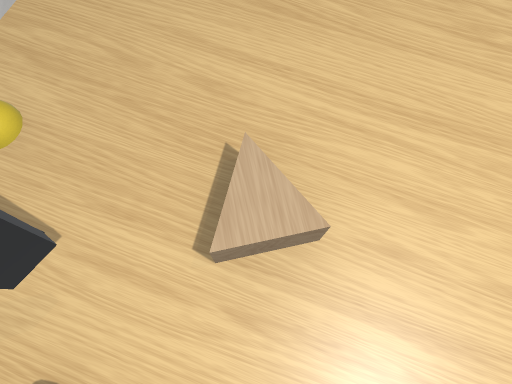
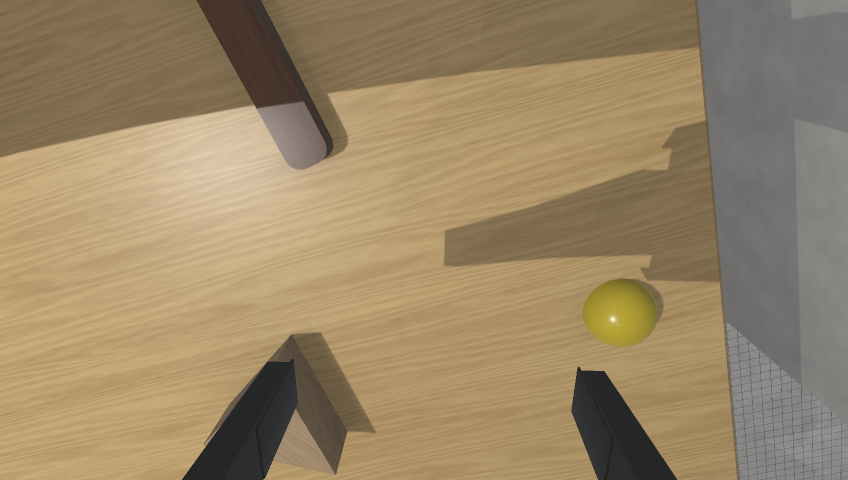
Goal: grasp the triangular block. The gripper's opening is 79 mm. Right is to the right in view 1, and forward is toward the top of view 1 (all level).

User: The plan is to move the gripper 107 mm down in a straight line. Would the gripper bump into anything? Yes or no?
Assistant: Yes
